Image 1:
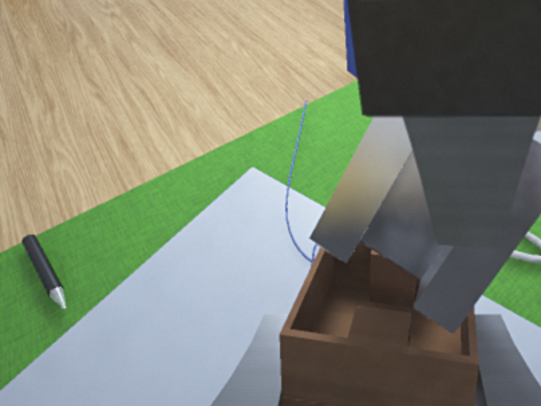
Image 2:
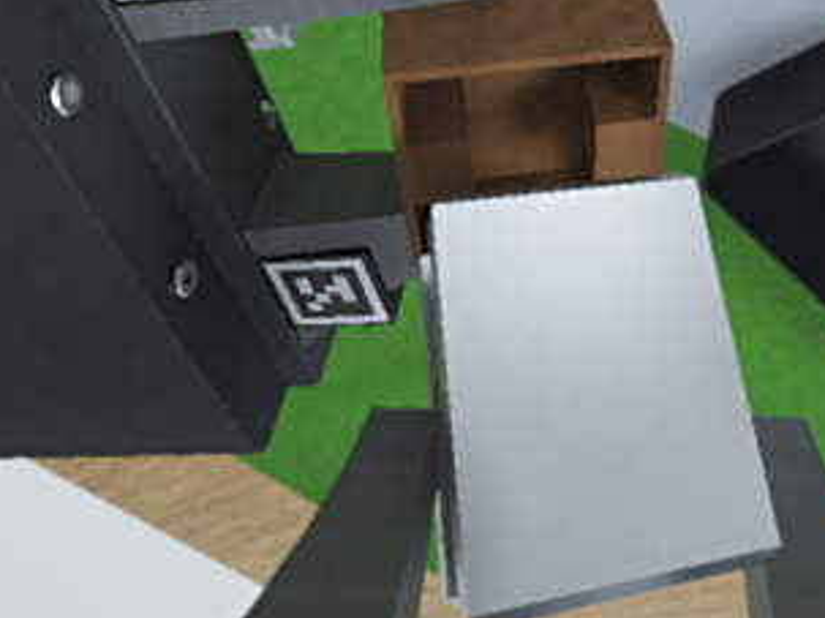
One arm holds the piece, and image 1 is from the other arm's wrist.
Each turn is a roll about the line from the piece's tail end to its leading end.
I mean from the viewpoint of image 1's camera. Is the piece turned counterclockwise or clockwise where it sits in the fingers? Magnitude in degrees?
Clockwise, 13°
